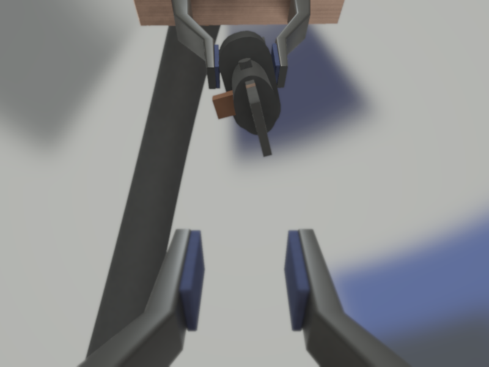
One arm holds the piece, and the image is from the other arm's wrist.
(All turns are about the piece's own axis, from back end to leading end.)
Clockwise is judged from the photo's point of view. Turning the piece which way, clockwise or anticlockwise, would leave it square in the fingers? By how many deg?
Clockwise, 14.3 deg
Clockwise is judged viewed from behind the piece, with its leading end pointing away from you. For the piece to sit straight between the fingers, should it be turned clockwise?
No
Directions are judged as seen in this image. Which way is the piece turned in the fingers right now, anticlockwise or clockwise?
Anticlockwise
